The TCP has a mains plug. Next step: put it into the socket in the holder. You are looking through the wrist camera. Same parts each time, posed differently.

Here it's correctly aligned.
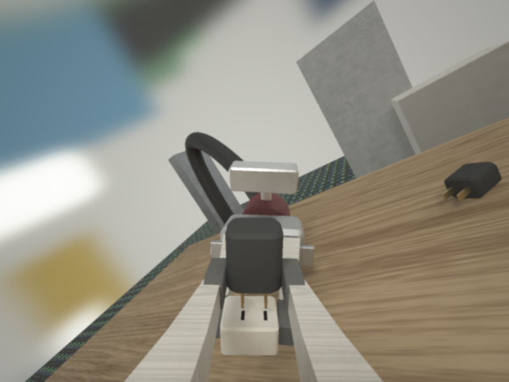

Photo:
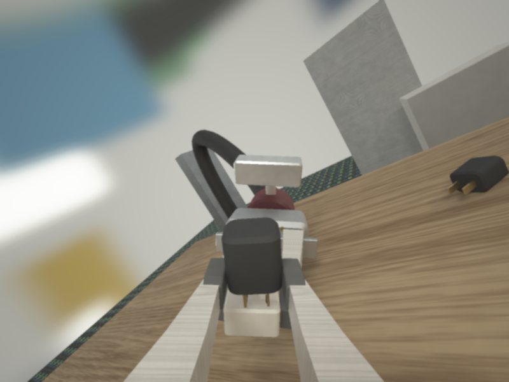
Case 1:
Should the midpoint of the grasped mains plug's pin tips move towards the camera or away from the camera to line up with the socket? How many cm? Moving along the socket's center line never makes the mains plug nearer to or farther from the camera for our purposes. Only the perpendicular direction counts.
Away, 0.5 cm
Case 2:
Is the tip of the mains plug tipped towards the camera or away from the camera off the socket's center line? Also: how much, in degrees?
Away, 4 deg
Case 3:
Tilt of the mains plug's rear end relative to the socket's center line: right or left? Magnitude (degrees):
Left, 4 deg
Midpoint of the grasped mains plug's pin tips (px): (256, 303)
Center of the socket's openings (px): (256, 298)
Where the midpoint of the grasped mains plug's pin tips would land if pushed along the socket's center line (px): (256, 304)

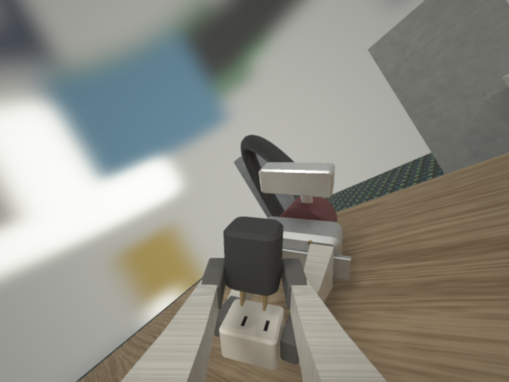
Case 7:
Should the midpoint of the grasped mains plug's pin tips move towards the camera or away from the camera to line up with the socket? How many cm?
Towards, 0.5 cm
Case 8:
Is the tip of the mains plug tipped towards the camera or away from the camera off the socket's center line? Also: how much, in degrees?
Away, 1 deg
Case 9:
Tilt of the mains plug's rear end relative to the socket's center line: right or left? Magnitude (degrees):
Right, 3 deg
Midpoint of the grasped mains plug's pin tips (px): (254, 304)
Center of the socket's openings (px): (255, 323)
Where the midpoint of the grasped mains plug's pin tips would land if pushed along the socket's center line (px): (254, 316)

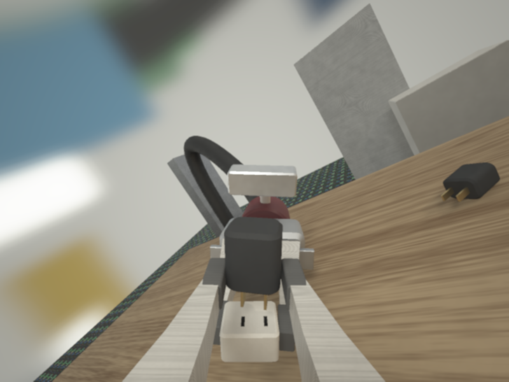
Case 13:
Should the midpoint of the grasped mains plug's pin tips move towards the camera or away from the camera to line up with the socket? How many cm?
Towards, 0.2 cm
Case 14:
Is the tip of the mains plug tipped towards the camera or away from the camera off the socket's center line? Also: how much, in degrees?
Away, 1 deg
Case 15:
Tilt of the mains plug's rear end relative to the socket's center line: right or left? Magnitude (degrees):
Right, 1 deg
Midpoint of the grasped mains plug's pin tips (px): (254, 304)
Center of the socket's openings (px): (254, 321)
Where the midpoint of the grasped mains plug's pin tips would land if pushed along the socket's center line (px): (254, 318)

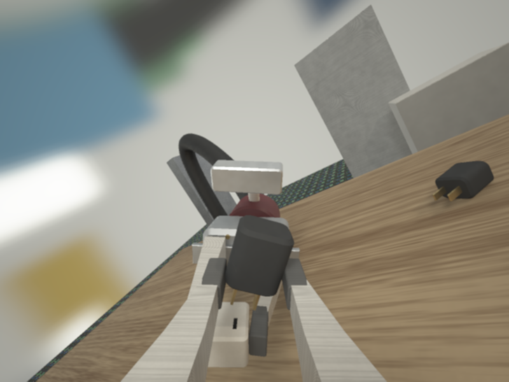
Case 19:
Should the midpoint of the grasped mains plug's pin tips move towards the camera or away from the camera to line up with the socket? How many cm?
Towards, 0.8 cm
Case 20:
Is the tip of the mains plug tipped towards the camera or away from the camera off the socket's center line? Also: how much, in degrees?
Away, 2 deg
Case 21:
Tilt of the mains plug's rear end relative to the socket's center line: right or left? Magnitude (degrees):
Right, 15 deg
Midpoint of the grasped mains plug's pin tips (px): (243, 303)
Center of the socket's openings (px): (223, 323)
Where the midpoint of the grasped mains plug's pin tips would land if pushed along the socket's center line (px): (243, 310)

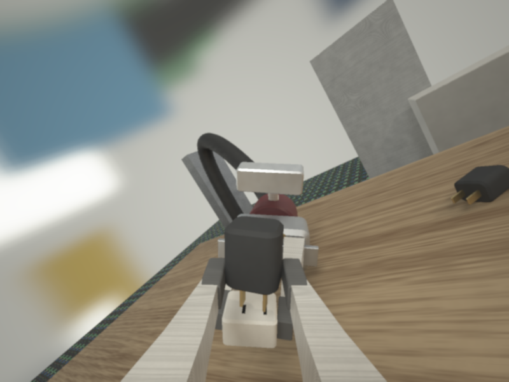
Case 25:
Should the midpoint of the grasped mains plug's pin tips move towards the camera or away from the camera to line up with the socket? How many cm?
Away, 0.8 cm
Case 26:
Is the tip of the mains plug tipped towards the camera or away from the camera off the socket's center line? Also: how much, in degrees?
Towards, 3 deg
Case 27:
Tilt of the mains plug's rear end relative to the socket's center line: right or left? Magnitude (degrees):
Right, 1 deg
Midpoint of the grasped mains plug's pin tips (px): (253, 305)
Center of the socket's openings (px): (254, 309)
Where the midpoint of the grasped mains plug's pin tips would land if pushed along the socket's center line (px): (253, 320)

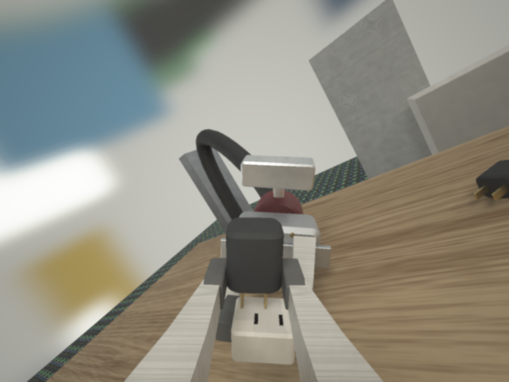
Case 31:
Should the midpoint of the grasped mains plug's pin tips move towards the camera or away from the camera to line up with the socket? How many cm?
Towards, 0.9 cm
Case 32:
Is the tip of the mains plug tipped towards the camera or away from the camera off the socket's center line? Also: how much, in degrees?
0 deg
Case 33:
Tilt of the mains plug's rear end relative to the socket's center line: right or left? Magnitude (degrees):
0 deg
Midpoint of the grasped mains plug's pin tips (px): (253, 304)
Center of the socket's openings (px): (268, 319)
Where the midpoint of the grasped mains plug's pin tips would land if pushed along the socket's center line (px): (253, 305)

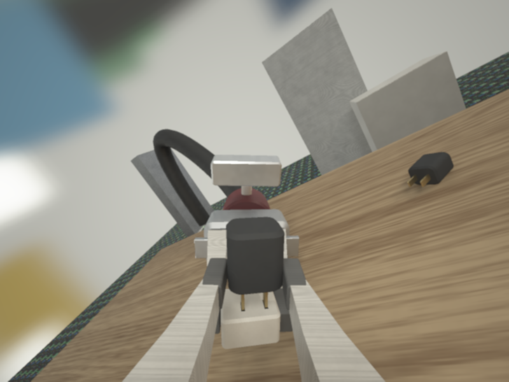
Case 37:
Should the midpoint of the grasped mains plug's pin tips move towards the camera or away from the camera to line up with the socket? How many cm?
0.0 cm
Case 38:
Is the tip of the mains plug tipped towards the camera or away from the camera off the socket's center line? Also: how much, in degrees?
0 deg
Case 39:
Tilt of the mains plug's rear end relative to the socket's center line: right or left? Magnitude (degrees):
0 deg
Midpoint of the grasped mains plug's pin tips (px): (254, 304)
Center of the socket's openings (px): (254, 305)
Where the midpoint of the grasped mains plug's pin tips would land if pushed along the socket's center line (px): (254, 305)
